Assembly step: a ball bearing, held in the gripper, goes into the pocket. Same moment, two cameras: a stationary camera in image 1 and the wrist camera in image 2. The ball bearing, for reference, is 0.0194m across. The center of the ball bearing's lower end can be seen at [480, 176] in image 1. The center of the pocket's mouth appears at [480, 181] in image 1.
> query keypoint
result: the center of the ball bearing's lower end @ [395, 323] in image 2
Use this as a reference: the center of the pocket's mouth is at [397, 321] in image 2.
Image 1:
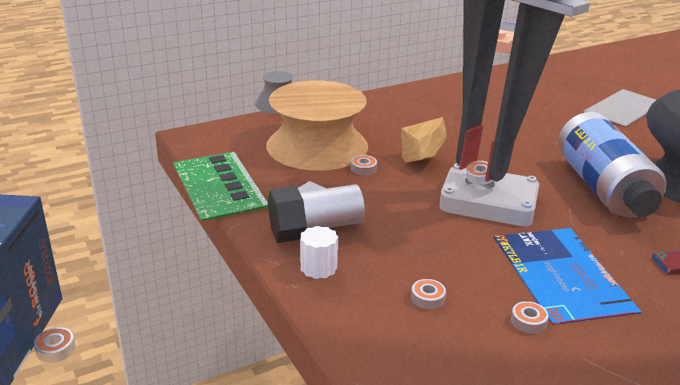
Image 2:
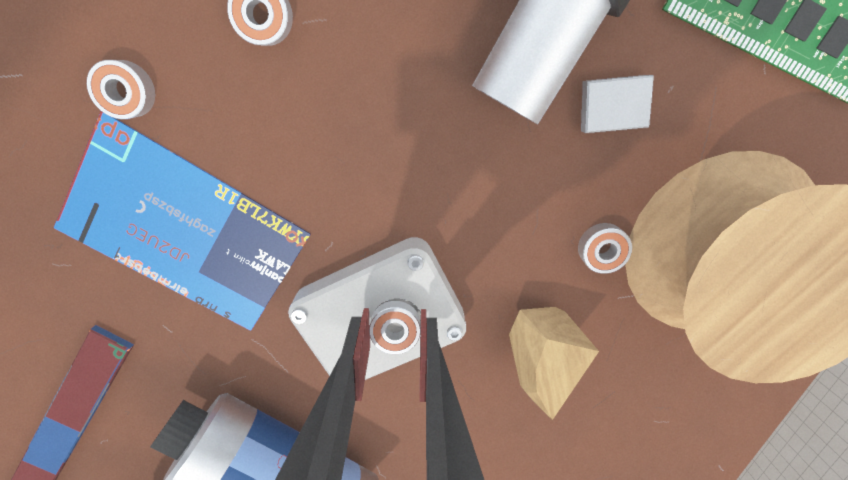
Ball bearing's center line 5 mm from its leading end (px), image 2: [395, 329]
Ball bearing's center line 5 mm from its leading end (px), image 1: [480, 170]
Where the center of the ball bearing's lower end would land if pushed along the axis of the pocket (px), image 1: [479, 183]
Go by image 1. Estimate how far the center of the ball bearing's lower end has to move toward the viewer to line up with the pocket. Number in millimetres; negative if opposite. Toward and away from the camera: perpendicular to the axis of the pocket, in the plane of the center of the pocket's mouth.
-2.0
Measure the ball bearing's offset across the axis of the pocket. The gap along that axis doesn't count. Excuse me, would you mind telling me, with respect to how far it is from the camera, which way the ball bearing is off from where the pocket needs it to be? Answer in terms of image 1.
Too near the camera
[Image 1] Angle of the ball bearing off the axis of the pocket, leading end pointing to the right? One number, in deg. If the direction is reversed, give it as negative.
4.2
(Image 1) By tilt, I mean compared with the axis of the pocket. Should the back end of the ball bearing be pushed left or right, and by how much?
Right, 4.2°
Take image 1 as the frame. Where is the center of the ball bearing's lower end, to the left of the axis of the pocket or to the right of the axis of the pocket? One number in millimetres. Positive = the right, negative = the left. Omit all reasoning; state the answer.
-0.6
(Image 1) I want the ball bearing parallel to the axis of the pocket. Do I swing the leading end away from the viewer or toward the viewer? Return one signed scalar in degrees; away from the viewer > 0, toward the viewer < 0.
-5.4
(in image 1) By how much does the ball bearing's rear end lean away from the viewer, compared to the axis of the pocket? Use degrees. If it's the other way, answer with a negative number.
-5.4
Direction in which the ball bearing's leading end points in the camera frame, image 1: [0.07, 0.81, 0.58]
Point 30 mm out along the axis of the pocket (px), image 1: [485, 143]
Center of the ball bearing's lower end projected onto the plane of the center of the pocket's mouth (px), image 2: [396, 316]
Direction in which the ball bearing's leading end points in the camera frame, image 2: [-0.03, -0.26, 0.97]
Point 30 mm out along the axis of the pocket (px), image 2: [393, 367]
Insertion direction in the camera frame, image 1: [-0.02, 0.85, 0.52]
